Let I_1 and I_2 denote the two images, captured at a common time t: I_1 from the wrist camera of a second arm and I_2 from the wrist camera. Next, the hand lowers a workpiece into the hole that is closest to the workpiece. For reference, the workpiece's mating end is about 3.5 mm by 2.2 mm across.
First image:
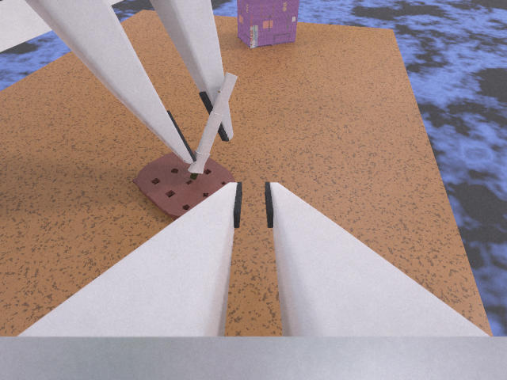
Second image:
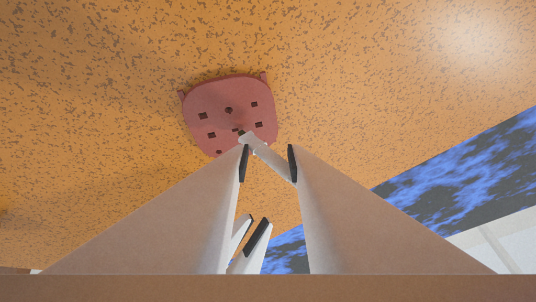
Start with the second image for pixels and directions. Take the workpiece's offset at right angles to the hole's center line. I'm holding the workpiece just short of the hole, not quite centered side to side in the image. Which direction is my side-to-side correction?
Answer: Leftward.

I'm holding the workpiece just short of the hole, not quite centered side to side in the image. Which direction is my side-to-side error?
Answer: Rightward.

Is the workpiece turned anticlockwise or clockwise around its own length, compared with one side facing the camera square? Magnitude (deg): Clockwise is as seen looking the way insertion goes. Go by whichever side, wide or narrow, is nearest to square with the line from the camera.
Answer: Unclear from this view: probably between 64 degrees clockwise and 9 degrees clockwise. A closer look or another angle would help.

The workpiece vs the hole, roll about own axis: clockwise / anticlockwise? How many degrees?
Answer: Can't tell exactly from this view: probably between 44 degrees clockwise and 11 degrees anticlockwise. A closer look or another angle would help.

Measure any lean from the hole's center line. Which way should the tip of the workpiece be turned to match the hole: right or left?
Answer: Right

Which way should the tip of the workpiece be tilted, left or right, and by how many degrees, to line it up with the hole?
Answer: Right, 31 degrees

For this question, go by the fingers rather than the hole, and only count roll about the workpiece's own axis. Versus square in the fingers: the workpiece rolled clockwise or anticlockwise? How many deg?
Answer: Can't tell exactly from this view: somewhere between 45 degrees clockwise and 10 degrees anticlockwise. I'd look again from closer, or from another side.

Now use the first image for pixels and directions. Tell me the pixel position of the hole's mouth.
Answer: (189, 182)

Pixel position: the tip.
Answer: (192, 178)

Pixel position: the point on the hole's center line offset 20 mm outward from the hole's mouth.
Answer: (184, 157)

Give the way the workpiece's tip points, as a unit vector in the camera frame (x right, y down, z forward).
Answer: [-0.39, 0.85, 0.34]

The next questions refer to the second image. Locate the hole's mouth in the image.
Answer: (235, 130)

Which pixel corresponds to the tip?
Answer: (239, 132)

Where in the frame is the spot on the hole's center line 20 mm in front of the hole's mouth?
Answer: (238, 155)

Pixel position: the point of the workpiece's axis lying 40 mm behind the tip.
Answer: (286, 171)

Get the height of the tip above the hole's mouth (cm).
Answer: 0.19 cm

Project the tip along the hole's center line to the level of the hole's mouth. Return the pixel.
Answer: (239, 129)

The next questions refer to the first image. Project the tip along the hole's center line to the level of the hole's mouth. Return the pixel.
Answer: (193, 180)
